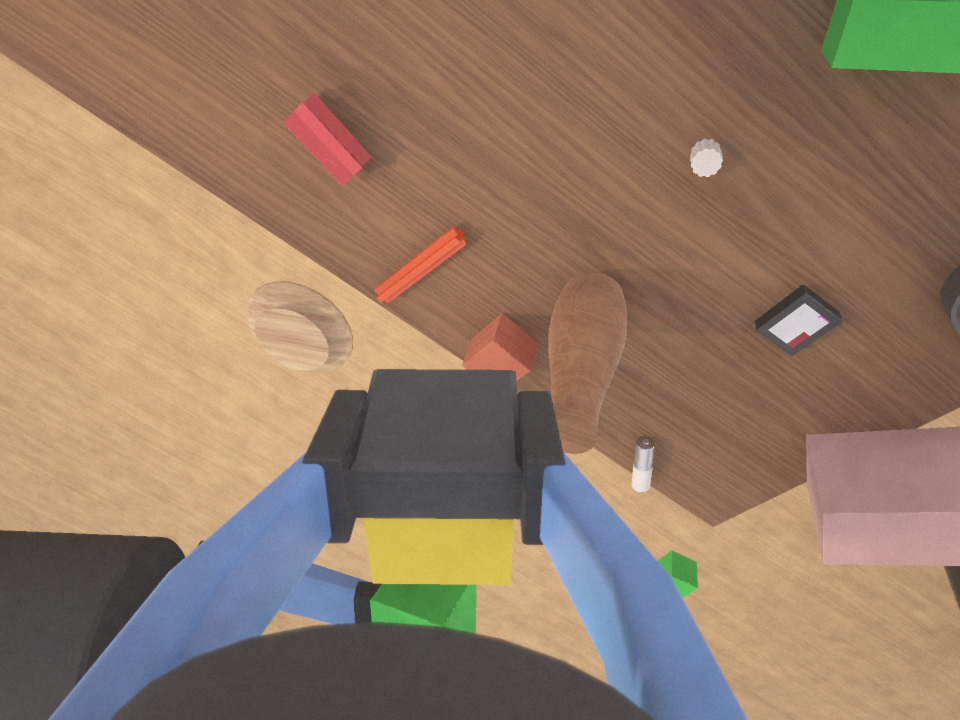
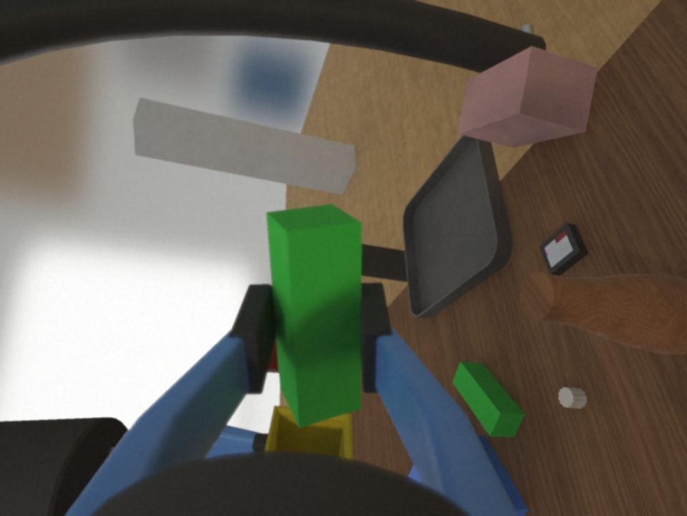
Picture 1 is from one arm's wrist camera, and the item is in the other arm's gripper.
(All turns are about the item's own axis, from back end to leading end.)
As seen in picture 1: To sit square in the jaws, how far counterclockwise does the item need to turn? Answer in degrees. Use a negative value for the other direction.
23.1
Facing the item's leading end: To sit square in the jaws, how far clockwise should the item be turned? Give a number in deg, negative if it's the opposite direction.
-23.1
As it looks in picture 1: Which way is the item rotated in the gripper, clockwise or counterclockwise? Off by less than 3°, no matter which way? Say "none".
Clockwise
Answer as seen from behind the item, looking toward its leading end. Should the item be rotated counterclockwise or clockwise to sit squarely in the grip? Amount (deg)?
Clockwise, 23.1°
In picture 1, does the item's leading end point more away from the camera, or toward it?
Toward
